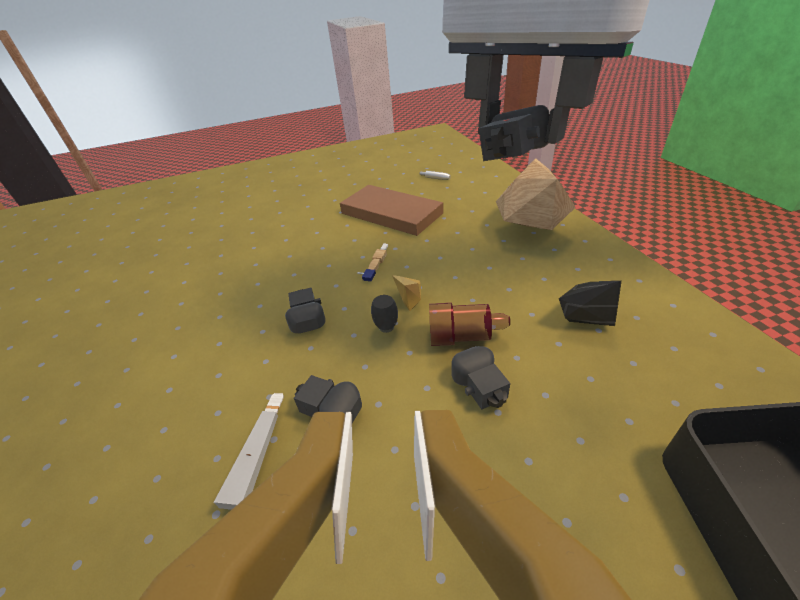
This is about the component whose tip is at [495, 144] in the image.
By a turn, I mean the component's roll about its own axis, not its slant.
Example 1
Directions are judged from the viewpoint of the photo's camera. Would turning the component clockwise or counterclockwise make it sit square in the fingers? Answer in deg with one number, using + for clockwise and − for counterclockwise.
16
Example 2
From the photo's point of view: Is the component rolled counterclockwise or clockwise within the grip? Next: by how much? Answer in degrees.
16 degrees counterclockwise
